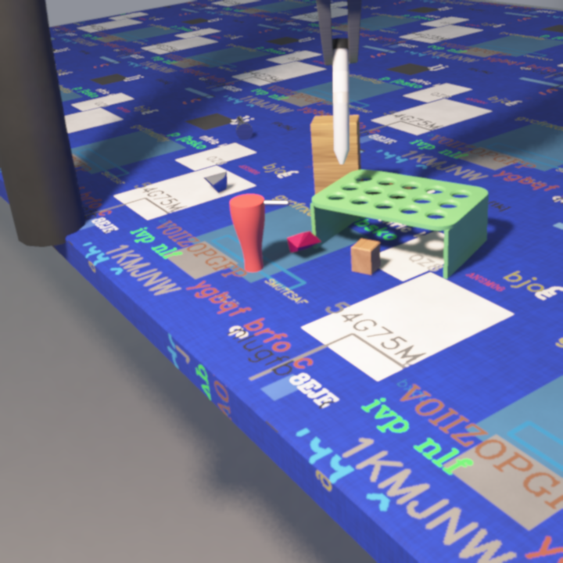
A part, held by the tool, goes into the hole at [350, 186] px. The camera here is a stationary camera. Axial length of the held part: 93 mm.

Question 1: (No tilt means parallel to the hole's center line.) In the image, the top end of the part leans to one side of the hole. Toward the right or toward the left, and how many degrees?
Toward the right, 2°
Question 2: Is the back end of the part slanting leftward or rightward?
It slants rightward.
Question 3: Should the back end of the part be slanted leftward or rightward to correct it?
It should be slanted leftward.
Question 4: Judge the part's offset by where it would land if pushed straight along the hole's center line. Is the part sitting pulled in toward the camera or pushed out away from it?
Pulled in toward the camera, 8.9 mm.
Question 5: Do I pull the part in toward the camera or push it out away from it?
Push it out away from the camera, 8.9 mm.
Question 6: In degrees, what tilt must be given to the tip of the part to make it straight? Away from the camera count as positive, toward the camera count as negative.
+19°
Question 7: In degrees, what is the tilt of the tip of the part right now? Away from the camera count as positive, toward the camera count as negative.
-19°
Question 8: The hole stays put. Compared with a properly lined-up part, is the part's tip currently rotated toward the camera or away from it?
The tip is rotated 19° toward the camera.
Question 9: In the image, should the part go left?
No
